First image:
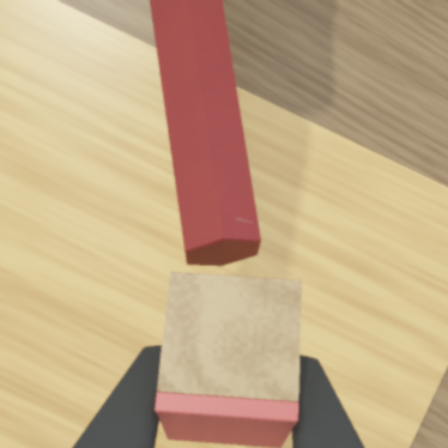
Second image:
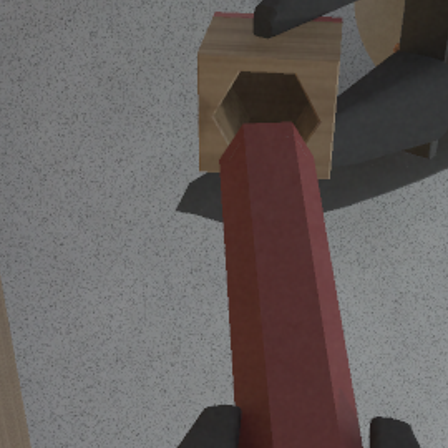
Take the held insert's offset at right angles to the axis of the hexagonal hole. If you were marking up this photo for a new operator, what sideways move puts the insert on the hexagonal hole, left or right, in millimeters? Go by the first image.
Right, 4 mm

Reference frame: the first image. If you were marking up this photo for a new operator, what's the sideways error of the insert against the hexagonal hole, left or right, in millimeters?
Left, 4 mm

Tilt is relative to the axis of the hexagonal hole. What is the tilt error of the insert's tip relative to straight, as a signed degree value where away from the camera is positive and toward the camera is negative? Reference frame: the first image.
+9°

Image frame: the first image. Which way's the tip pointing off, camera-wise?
Away from the camera.

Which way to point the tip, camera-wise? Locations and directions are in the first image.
Toward the camera.

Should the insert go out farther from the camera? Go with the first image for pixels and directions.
Yes

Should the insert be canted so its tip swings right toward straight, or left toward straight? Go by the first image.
Left

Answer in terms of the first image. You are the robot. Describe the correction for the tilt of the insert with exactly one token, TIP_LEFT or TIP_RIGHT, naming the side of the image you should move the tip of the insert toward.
TIP_LEFT

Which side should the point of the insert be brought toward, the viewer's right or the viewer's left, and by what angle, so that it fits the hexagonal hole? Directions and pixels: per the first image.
The viewer's left, 12°
